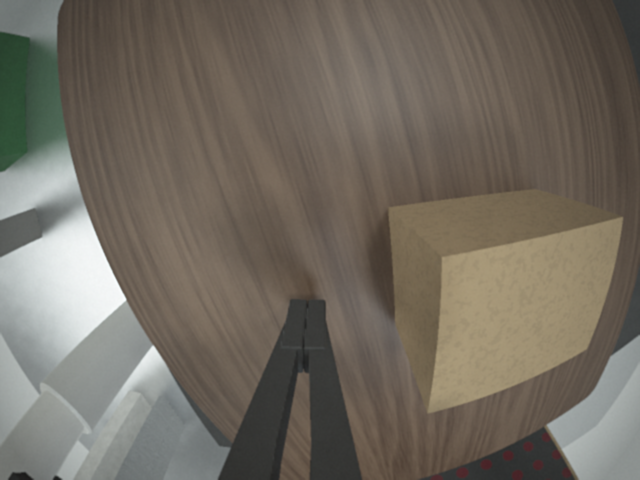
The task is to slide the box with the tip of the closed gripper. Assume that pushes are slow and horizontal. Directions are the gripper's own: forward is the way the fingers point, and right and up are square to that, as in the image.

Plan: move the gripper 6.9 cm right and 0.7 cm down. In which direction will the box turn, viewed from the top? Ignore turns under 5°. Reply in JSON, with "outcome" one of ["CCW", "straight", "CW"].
{"outcome": "CCW"}

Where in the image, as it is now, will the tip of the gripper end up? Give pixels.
(443, 320)

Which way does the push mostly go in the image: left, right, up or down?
right

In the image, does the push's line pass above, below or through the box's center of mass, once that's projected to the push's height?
Below it
